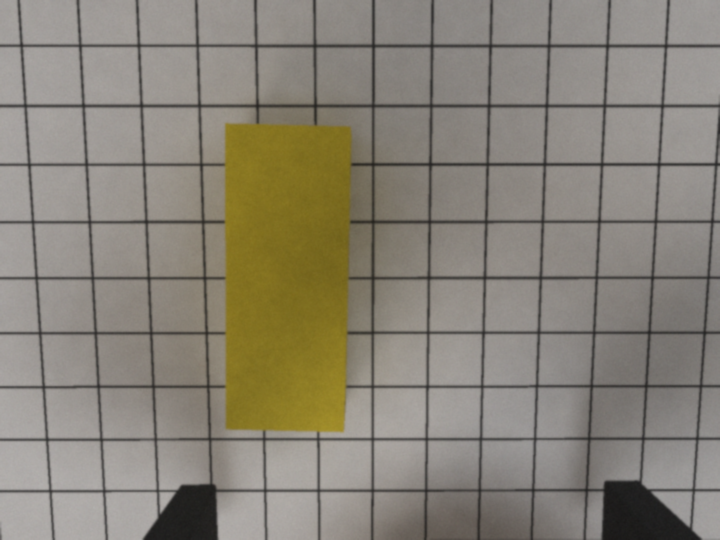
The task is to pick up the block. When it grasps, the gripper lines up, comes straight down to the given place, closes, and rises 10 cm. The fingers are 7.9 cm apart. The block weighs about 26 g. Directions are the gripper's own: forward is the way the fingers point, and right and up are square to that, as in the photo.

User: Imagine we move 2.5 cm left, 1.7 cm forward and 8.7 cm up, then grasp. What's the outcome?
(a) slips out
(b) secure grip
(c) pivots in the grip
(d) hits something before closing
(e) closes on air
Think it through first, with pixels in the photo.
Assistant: Open fingertips: (107, 118) and (471, 115)
Their height above the table: 0.5 cm
Way in: clear.
The fingers overlap it by 1.3 cm from their tips.
Width at the pads: 2.4 cm
Once gripped, the pads press on it head-on.
Weight: about 26 g
Center of mass: (291, 276), 2.9 cm horizontally from the middle of where it's gripped
The pads can hold that.
Answer: b

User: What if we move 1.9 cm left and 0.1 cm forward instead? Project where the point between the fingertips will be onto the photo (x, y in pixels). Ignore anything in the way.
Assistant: (316, 533)

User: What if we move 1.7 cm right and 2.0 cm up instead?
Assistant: (493, 442)

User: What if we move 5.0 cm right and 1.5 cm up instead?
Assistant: (656, 464)
